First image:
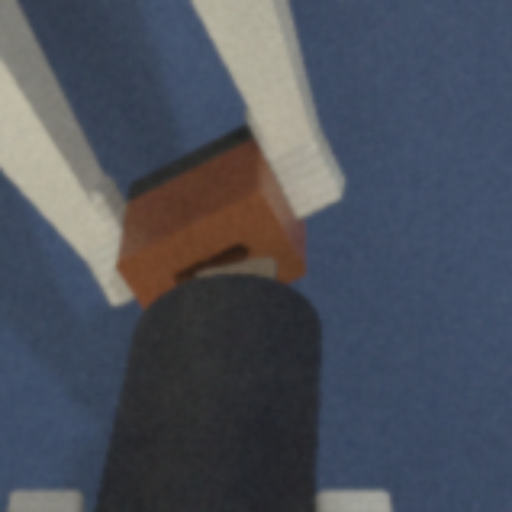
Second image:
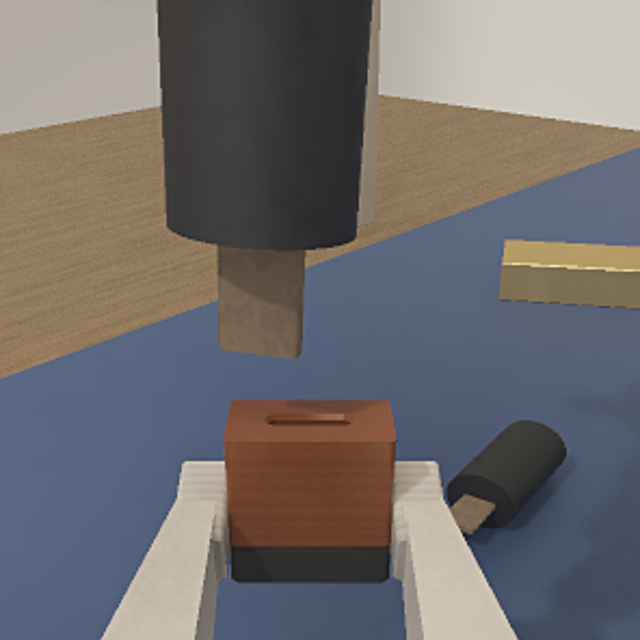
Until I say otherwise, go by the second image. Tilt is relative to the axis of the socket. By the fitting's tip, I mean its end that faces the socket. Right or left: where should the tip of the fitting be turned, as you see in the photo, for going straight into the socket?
right
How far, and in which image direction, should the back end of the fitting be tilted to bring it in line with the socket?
2° to the left
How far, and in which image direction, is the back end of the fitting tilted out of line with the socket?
2° to the right
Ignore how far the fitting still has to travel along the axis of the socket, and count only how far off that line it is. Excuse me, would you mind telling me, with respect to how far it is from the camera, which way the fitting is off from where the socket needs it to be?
Too near the camera
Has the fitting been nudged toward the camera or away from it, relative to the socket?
Toward it
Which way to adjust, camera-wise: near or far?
Far.
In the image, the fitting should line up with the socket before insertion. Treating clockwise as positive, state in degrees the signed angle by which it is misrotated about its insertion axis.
+13°
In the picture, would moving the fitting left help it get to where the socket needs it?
No
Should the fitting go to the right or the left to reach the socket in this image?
The right
